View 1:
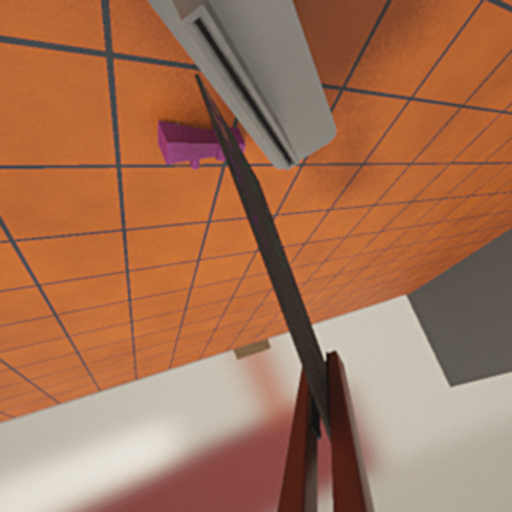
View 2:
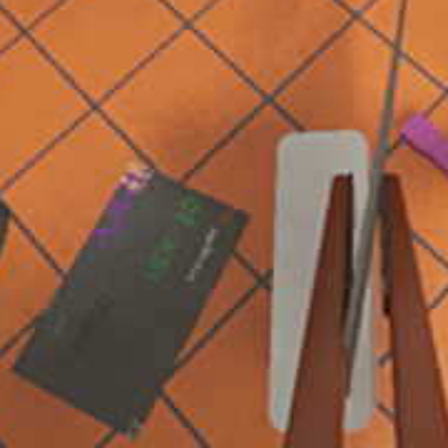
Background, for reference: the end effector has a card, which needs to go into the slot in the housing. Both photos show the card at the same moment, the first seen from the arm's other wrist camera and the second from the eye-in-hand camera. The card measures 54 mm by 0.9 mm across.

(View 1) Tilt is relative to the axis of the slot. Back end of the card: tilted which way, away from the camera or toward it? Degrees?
Away from the camera, 10°

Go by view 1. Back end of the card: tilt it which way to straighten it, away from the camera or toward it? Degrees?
Toward the camera, 10°

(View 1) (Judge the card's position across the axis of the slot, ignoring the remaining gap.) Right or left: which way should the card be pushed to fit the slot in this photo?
It should be pushed to the right.

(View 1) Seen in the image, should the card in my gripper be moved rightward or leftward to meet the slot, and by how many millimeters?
Rightward, 8.9 mm

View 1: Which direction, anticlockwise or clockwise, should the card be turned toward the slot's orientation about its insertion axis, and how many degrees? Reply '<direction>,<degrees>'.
anticlockwise,10

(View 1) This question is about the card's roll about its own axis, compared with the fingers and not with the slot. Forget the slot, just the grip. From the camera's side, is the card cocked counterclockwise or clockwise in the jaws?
clockwise

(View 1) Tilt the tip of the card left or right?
Left
